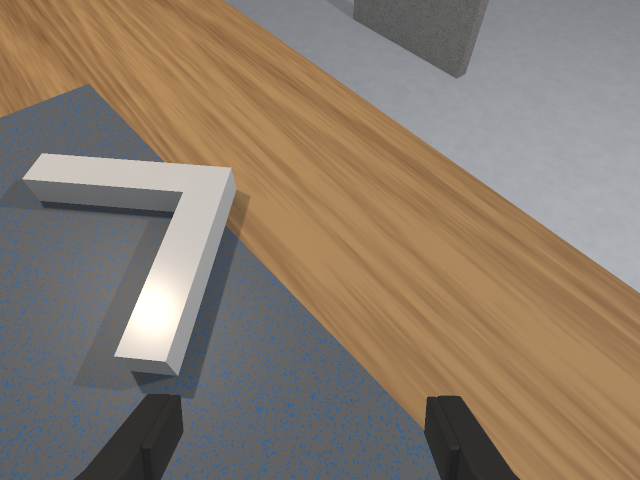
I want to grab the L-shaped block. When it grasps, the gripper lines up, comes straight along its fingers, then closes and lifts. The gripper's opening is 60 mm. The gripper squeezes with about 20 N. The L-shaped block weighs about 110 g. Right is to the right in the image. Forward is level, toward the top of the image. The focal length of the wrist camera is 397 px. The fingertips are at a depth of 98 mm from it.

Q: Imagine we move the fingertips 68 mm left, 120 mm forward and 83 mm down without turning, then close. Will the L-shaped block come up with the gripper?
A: Yes

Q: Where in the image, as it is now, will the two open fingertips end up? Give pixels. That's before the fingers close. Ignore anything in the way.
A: (148, 233) and (249, 234)
